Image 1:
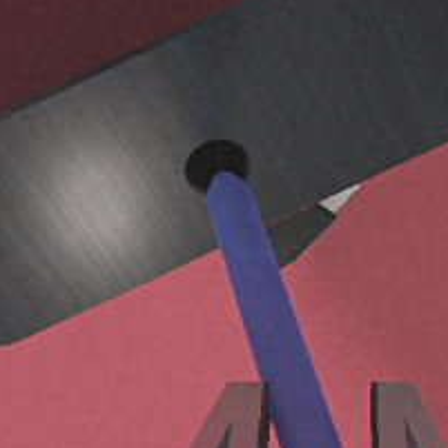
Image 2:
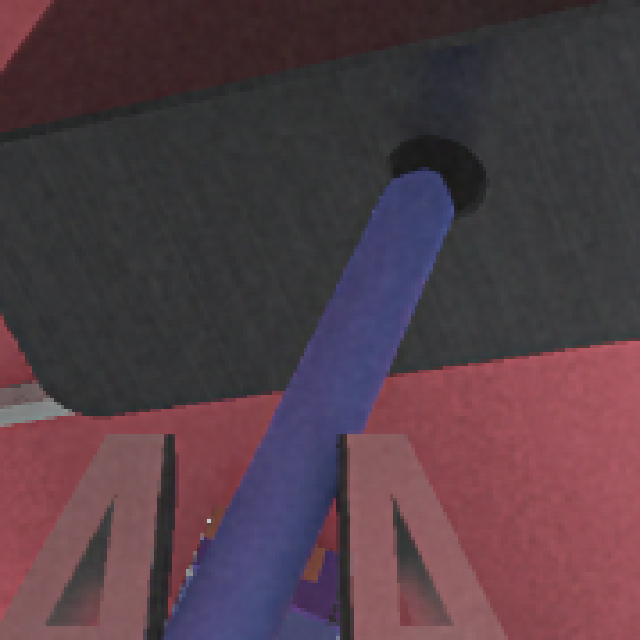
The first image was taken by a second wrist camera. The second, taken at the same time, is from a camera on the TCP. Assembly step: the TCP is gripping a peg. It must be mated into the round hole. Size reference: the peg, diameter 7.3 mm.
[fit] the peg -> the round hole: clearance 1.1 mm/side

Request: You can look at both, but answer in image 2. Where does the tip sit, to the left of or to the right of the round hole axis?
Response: left
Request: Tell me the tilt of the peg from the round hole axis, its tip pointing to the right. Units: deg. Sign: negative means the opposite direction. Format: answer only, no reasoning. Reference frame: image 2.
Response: 4
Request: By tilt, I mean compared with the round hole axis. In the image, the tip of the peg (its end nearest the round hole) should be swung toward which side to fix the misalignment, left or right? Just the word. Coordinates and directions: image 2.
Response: left
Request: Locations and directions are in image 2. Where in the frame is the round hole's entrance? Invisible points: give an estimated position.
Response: [435, 178]
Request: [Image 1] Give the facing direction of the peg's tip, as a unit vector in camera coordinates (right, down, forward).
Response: [-0.28, -0.58, 0.77]
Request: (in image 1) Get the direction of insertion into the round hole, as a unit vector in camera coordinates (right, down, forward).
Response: [-0.23, -0.52, 0.82]
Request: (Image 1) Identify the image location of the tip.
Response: [223, 180]
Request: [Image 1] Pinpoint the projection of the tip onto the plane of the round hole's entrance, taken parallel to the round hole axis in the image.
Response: [221, 172]
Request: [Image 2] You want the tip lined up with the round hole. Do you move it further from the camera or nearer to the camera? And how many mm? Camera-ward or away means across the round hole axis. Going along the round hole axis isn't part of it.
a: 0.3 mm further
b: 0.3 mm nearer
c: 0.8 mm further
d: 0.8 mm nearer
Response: c
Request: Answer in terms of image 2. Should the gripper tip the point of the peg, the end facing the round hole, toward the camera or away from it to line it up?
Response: Toward the camera
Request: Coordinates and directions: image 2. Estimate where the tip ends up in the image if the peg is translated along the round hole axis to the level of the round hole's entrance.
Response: [431, 171]
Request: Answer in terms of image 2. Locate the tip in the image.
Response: [427, 185]
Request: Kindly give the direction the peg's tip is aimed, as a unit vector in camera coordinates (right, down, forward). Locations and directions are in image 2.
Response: [0.28, -0.43, 0.86]
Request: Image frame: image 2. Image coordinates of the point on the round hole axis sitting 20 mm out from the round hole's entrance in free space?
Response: [398, 297]
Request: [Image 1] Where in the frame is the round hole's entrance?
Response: [218, 167]
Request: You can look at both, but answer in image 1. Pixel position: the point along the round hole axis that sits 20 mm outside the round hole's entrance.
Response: [237, 240]
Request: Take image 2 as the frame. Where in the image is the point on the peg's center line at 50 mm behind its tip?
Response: [284, 497]
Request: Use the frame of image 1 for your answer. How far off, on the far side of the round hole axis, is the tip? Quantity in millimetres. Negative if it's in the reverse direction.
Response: 1.0
